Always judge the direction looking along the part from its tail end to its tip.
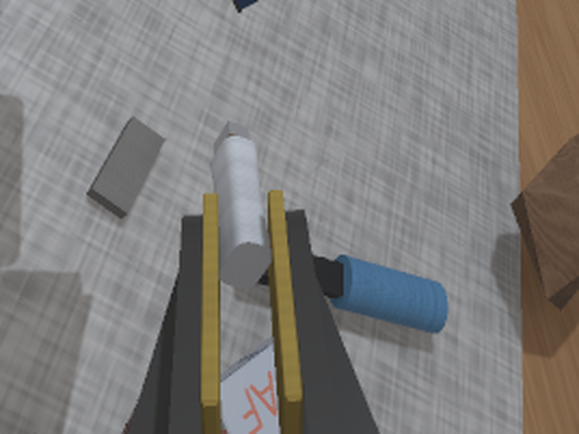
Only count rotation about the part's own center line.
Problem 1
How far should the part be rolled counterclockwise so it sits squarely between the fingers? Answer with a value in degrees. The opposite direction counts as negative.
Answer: 29

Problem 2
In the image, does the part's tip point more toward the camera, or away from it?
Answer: Away
